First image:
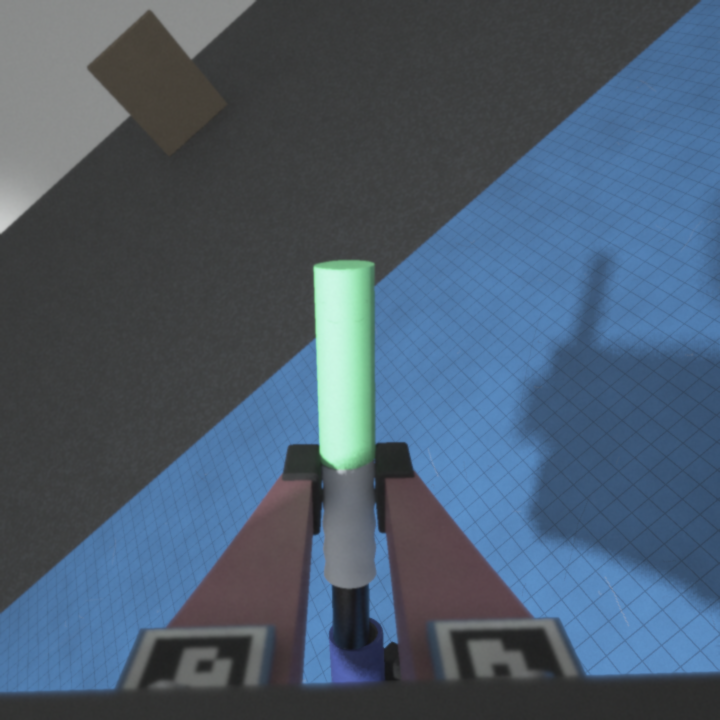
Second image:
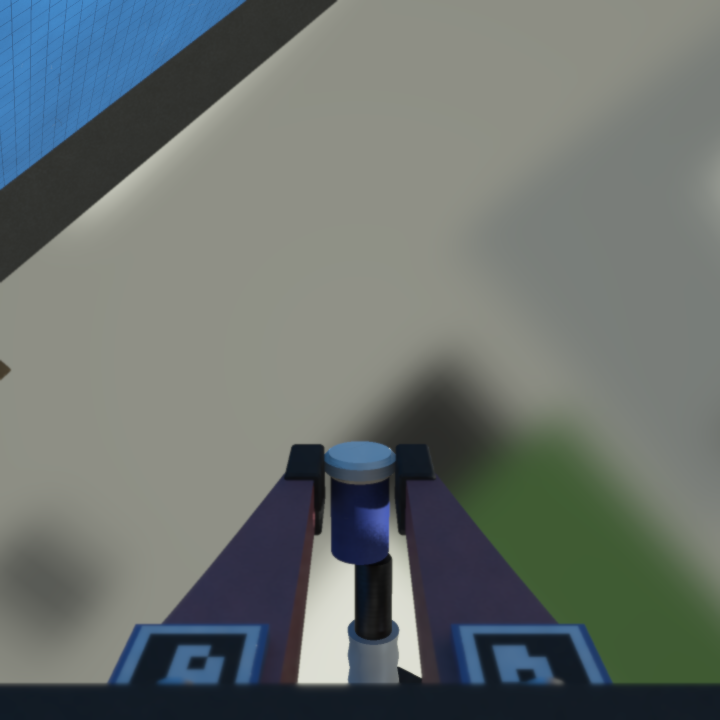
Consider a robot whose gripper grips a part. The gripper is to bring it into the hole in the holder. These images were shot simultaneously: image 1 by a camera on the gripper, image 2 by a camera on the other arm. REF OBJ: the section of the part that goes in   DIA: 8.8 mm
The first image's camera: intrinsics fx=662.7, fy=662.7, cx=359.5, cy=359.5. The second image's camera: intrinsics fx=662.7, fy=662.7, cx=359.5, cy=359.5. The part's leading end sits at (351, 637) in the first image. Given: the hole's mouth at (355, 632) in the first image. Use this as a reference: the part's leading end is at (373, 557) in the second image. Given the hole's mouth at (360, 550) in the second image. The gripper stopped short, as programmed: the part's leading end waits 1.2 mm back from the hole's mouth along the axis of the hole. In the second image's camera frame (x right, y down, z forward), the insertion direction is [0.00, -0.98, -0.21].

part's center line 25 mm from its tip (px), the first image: (349, 546)
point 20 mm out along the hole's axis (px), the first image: (352, 560)
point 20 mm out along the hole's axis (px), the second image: (360, 627)
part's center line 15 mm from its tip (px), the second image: (373, 617)
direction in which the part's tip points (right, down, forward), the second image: [0.00, -0.98, -0.18]
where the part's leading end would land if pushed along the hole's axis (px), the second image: (373, 552)
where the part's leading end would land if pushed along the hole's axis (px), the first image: (351, 641)
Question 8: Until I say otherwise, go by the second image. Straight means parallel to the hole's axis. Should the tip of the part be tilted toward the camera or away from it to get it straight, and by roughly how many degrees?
Toward the camera, 2°
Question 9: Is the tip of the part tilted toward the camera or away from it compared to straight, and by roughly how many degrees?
Away from the camera, 2°
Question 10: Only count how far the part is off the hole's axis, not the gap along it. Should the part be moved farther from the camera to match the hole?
Yes
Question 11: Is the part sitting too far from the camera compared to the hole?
No
